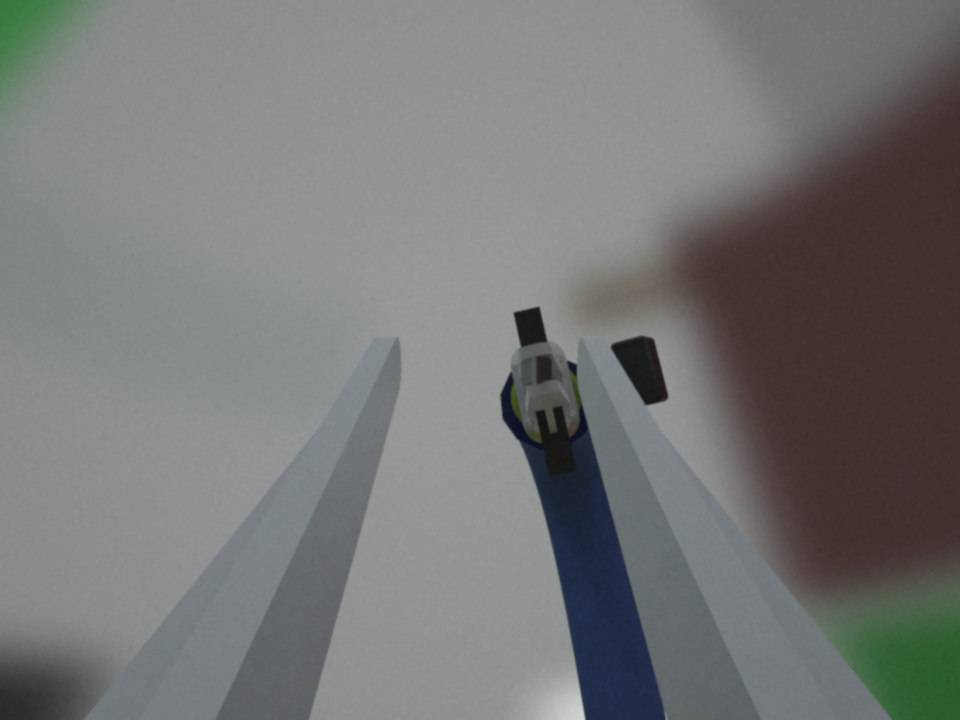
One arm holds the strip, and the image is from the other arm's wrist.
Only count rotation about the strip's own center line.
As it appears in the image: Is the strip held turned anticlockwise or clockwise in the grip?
Clockwise
